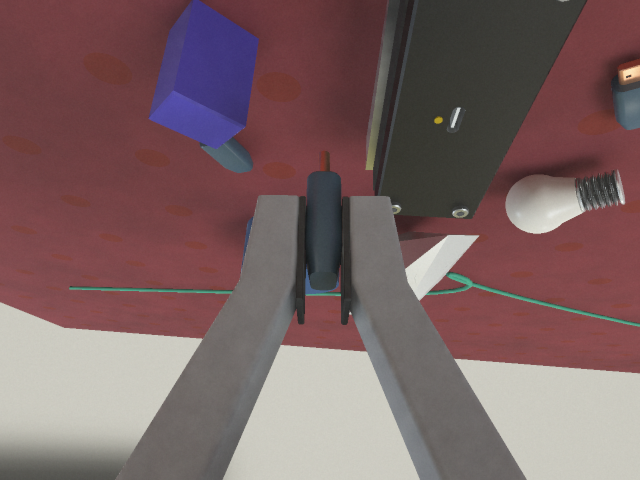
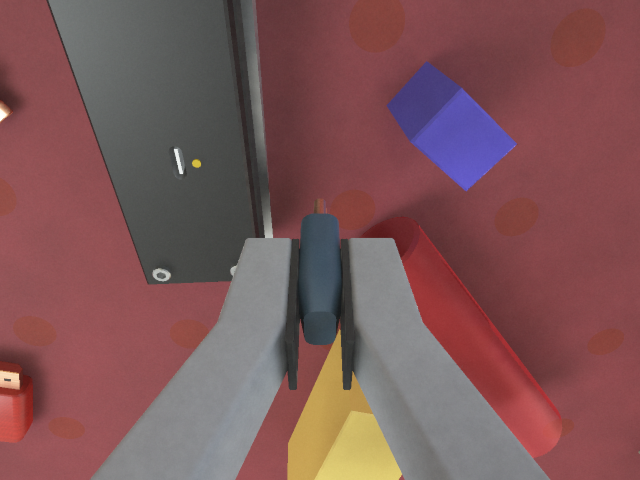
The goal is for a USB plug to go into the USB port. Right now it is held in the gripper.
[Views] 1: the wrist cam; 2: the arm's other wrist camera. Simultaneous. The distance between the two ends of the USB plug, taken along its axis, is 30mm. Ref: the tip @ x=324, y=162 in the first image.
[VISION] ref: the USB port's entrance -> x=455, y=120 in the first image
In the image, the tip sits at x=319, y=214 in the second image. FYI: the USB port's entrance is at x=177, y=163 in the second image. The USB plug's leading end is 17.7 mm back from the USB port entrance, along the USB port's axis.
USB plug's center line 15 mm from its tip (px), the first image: x=323, y=217
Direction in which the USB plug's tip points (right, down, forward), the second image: [0.00, -0.66, 0.76]

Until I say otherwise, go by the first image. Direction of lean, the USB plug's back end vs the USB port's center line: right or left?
Right
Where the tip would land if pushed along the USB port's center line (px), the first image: x=328, y=106
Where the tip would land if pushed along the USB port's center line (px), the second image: x=315, y=168

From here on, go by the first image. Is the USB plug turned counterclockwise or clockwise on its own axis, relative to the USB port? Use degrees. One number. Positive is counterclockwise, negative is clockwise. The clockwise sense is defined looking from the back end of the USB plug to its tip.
0
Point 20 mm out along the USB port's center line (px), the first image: x=463, y=184
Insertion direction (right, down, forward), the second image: [-0.06, -0.66, 0.75]
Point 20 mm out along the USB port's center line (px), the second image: x=160, y=217

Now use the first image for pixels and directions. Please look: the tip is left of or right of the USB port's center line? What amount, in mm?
31 mm left

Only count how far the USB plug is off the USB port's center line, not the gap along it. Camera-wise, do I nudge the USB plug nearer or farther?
farther

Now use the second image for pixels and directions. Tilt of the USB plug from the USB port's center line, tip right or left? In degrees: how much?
3 degrees right

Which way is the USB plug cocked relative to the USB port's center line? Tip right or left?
Right
